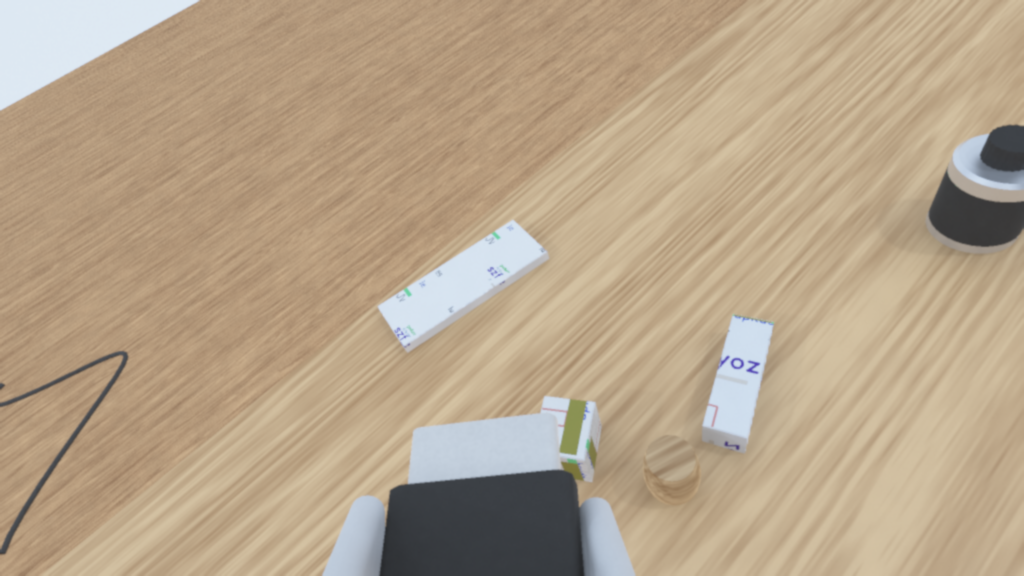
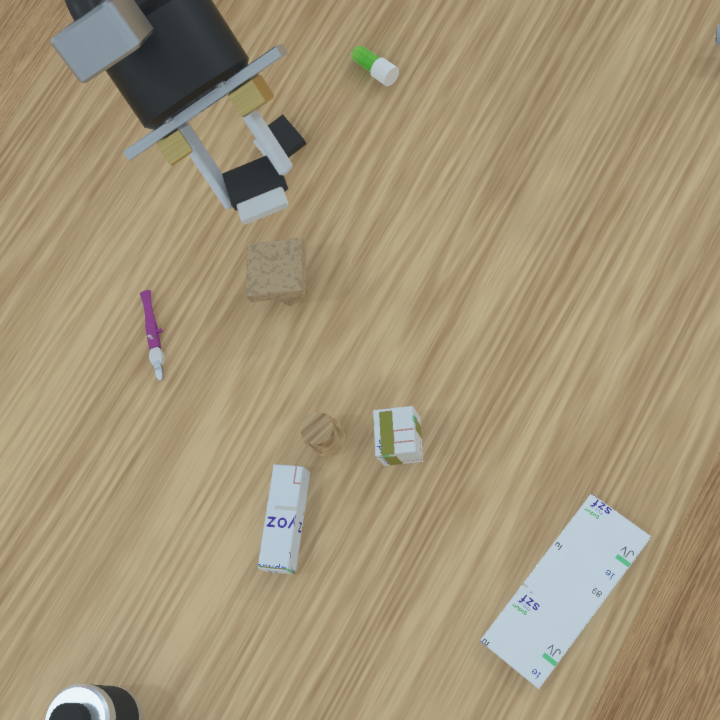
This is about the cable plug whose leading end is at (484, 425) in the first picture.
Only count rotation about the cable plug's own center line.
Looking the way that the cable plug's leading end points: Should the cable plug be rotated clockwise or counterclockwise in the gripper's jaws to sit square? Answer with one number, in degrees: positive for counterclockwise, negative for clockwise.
-16
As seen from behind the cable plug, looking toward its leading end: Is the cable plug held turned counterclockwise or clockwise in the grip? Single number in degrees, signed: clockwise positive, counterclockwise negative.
-16
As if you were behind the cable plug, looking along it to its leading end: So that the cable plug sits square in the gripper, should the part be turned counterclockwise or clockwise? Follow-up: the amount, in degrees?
Clockwise, 16°
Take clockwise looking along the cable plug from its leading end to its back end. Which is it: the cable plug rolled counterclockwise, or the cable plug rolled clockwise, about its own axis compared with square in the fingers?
Clockwise
